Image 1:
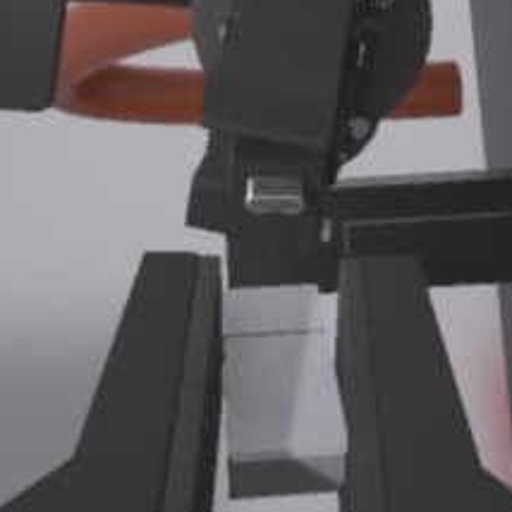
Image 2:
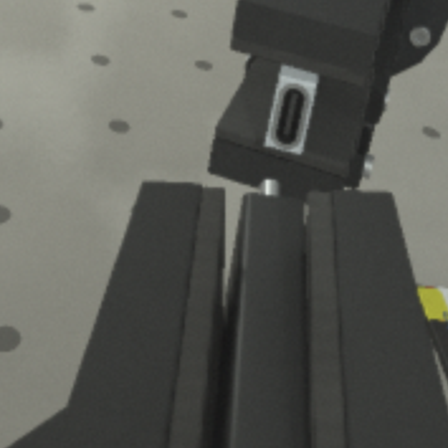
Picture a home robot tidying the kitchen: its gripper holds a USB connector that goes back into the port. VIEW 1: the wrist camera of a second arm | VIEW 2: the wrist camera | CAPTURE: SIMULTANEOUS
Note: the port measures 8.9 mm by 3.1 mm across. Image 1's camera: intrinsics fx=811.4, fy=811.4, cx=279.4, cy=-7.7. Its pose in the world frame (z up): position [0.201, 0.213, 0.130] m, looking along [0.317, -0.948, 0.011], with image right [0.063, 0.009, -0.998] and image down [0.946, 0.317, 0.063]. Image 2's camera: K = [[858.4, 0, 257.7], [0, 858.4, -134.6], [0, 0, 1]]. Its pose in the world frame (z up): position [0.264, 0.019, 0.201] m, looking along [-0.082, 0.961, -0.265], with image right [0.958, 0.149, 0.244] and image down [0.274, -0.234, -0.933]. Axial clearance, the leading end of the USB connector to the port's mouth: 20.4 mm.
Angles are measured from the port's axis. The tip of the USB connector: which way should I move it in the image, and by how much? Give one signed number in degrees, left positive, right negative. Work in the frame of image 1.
-5°

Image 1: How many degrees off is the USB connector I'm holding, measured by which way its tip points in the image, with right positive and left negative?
-5°

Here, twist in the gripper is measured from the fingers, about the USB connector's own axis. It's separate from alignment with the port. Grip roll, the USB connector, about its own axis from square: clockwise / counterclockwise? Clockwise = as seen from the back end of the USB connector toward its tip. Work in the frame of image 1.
Clockwise

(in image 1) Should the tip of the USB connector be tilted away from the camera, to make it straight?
Yes

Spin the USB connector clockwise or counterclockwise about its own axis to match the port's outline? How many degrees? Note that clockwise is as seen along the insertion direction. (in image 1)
Clockwise, 2°

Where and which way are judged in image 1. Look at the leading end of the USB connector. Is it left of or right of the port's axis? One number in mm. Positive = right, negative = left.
2.4

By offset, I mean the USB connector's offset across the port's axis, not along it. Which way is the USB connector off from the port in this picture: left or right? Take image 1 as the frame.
right

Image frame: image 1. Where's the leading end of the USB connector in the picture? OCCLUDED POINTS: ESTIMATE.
(274, 204)

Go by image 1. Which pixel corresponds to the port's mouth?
(269, 304)

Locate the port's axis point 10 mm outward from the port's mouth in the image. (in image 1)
(263, 253)

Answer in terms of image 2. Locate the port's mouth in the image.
(290, 116)

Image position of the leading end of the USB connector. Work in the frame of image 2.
(266, 206)

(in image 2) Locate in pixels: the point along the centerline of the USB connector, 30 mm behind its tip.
(258, 426)

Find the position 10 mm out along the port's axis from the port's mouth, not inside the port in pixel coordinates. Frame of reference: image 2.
(283, 149)

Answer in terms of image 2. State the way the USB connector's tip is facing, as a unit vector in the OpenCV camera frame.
[0.03, -0.28, 0.96]

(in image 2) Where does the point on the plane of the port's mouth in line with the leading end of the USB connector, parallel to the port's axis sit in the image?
(283, 130)

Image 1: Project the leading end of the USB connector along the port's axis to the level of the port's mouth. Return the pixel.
(288, 298)

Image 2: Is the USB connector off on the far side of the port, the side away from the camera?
Yes

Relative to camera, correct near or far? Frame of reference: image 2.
Near
